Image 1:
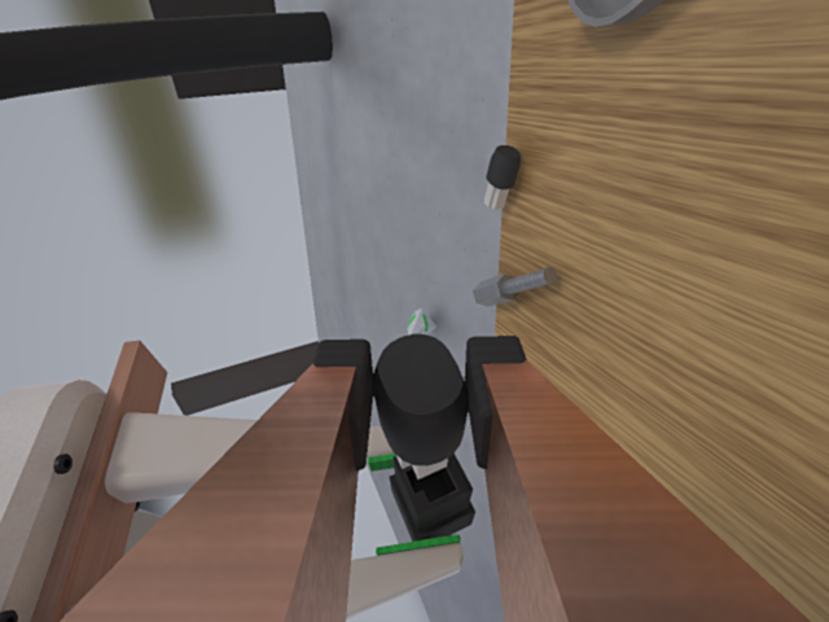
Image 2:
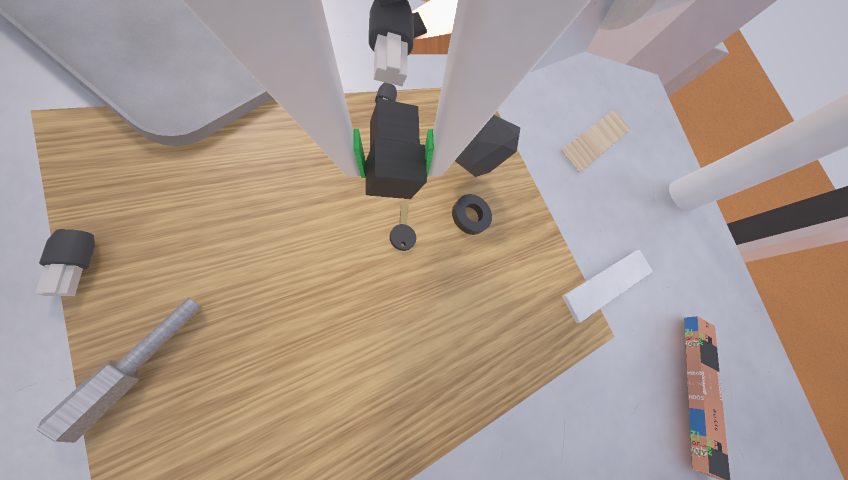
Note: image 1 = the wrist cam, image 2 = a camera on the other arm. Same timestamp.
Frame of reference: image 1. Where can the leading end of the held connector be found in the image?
[421, 448]
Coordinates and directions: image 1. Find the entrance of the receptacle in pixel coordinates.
[431, 472]
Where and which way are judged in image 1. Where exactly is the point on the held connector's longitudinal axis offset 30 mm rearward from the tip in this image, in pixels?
[419, 382]
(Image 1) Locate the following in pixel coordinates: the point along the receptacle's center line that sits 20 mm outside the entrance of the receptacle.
[432, 438]
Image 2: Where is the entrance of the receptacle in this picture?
[393, 113]
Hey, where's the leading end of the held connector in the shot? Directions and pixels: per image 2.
[390, 77]
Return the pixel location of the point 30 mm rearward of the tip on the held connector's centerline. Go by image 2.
[391, 13]
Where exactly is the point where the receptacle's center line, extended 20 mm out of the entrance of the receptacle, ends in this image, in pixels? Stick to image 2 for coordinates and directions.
[392, 68]
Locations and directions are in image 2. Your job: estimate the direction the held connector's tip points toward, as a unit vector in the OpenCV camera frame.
[0.00, 0.98, -0.21]
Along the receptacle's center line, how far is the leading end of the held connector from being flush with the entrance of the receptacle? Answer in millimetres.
14 mm
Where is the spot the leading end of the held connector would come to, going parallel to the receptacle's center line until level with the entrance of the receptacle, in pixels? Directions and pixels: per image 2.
[390, 109]
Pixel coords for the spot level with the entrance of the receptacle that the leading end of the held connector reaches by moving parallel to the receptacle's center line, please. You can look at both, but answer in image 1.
[421, 470]
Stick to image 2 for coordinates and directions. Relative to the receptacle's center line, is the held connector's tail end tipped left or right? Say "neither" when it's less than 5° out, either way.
neither
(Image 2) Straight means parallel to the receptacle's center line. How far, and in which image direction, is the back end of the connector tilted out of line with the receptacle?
2° to the right
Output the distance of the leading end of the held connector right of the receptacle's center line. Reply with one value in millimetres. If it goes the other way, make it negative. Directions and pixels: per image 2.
-1
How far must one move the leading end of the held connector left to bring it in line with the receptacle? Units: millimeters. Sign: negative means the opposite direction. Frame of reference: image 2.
-1
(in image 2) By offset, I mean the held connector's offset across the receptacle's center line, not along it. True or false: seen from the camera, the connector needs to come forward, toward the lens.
False
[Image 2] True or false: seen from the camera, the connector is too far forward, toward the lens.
True
